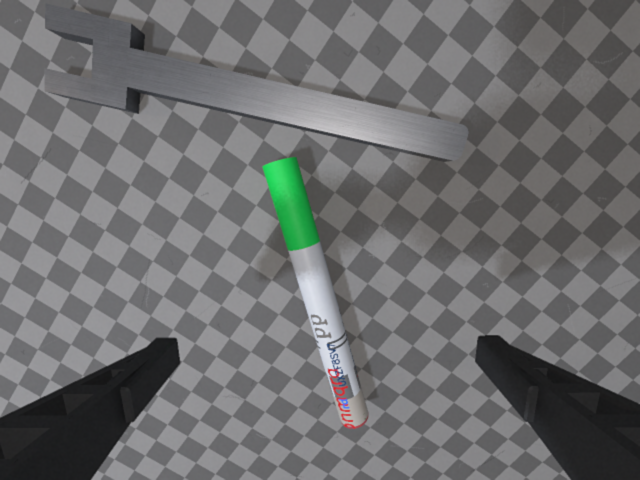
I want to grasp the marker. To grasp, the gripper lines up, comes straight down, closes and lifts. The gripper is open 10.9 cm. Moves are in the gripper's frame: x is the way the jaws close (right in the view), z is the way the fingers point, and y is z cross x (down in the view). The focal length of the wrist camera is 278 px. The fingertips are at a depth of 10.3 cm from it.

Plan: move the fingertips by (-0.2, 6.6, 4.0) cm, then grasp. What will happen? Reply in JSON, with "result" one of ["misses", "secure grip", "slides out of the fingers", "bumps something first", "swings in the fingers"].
{"result": "secure grip"}

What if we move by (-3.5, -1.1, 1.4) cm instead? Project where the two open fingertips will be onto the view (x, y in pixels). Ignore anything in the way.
(110, 307) and (374, 305)

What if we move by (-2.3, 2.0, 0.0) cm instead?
(126, 398) and (408, 397)

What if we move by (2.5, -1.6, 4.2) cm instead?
(267, 273) and (485, 271)

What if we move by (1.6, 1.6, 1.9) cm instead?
(240, 356) and (484, 355)
